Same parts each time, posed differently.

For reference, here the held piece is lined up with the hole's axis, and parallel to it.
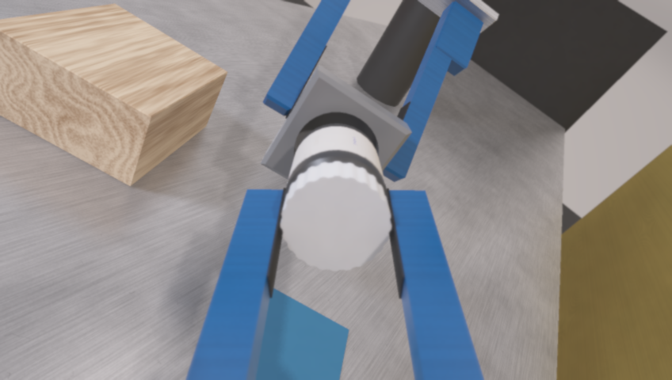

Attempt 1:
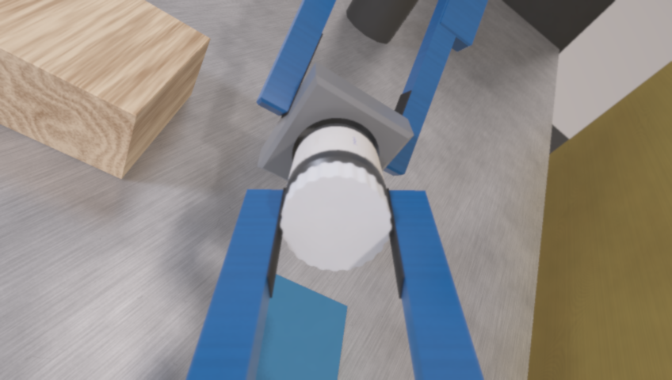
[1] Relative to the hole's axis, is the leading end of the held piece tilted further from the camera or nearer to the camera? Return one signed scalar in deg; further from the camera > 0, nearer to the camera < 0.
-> +12

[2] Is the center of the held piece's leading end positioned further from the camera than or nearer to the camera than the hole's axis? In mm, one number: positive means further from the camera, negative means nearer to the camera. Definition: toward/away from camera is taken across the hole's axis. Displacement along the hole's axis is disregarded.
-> -1

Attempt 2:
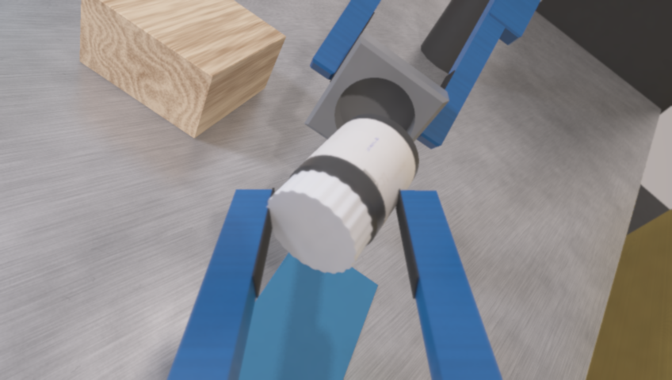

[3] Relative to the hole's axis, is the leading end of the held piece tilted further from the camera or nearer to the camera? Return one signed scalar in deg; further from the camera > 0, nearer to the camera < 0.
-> -12

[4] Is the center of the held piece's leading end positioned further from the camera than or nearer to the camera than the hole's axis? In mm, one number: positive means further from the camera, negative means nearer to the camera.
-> +2

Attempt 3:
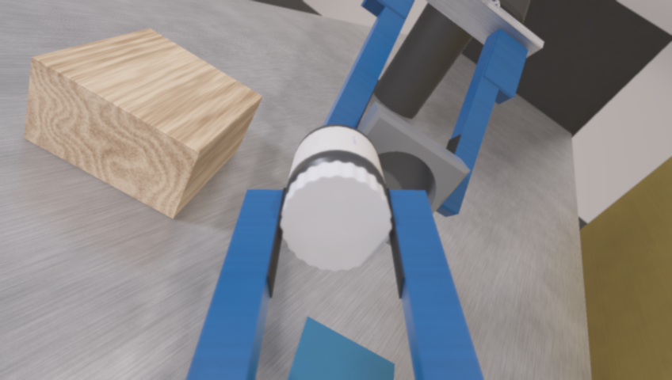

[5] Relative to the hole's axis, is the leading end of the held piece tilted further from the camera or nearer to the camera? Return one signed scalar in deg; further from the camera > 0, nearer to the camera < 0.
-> 0

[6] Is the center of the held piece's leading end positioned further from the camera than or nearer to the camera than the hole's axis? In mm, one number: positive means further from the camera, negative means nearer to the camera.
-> -20

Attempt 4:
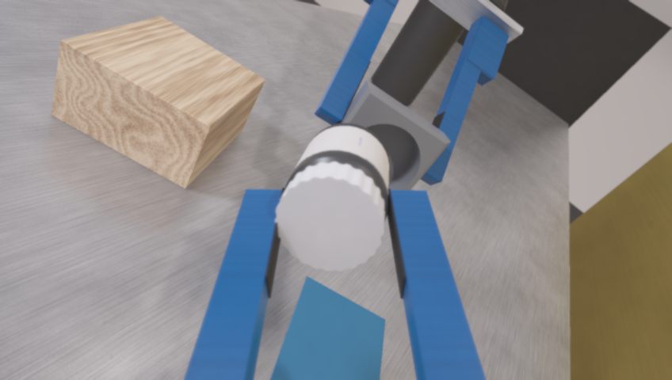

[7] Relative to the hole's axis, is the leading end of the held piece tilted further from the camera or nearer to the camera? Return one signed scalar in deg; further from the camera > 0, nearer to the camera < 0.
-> +2

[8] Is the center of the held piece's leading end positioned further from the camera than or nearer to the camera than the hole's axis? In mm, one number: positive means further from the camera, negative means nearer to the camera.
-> -15

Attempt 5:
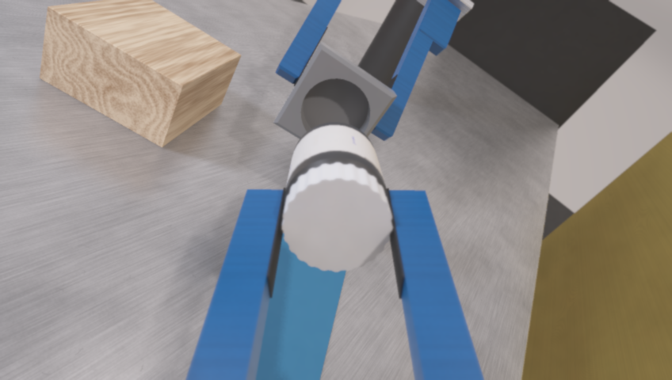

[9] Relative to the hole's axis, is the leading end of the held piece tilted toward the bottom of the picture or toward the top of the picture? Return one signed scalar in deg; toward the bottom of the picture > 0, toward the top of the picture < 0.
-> -2

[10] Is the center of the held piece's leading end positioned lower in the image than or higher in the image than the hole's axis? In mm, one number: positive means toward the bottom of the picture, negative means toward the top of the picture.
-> +6

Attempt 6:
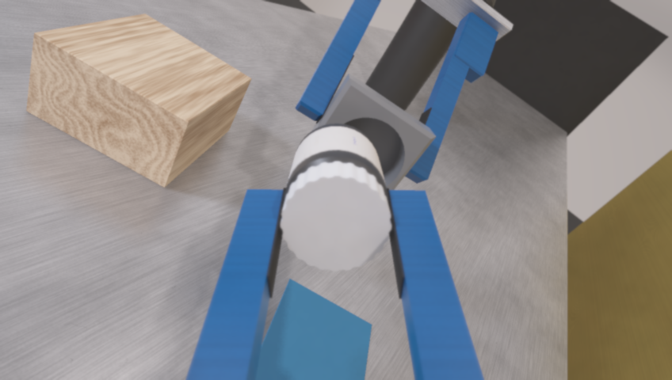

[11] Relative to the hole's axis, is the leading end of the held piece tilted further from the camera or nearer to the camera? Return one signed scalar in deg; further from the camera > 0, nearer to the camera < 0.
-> -1

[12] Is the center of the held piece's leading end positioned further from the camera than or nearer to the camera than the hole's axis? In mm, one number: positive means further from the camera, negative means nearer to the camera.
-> -7

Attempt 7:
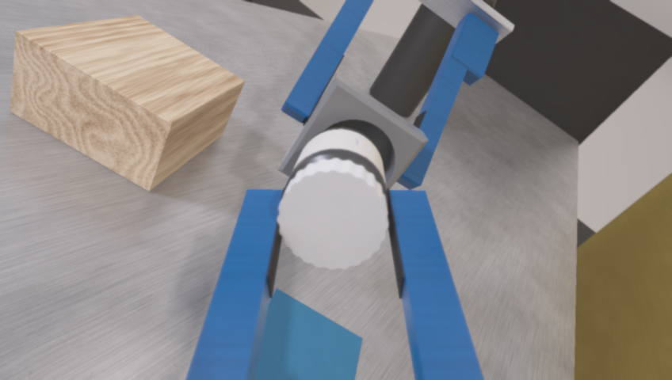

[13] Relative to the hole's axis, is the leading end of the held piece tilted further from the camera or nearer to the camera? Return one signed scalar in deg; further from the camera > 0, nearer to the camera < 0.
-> +2

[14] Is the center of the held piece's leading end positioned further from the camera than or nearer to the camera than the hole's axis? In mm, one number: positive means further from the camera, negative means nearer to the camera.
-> -1
